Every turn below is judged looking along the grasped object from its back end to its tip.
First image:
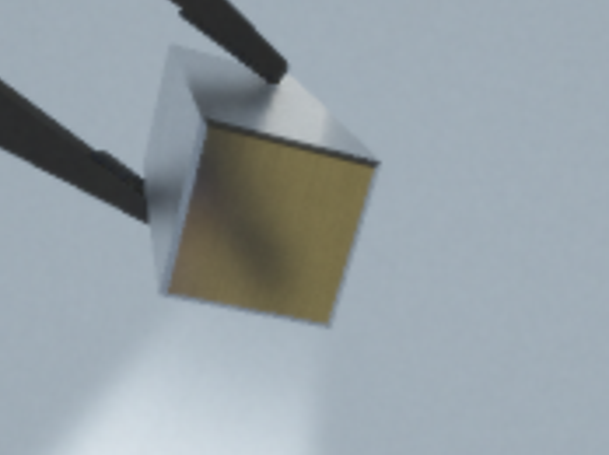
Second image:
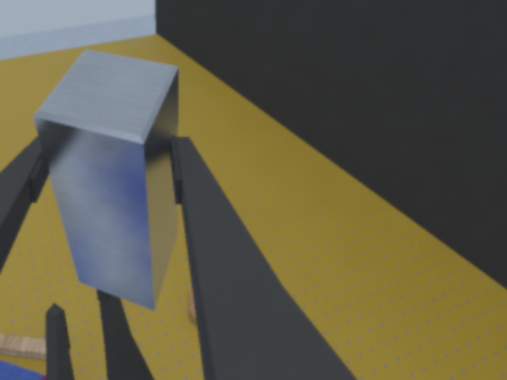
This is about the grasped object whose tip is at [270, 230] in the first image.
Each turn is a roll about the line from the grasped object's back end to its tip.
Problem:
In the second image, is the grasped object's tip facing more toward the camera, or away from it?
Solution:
Away
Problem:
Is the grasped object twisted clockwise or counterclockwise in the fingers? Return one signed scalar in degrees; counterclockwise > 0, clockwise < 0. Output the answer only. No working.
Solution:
-19
